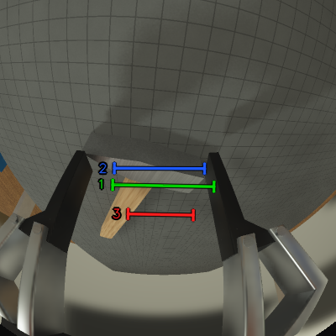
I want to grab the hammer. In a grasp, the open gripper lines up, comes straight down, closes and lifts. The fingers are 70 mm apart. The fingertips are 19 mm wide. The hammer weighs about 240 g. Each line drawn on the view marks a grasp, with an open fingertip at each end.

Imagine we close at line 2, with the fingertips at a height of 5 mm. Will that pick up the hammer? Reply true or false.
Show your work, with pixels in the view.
Open fingertips: (114, 168) and (204, 168)
Way in: clear.
The fingers overlap it by 16 mm from their tips.
Width at the pads: 54 mm
Once gripped, the pads press on it about 15° from head-on.
Weight: about 240 g
Center of mass: (146, 175), 11 mm horizontally from the middle of where it's gripped
The pads can hold that.
Answer: true
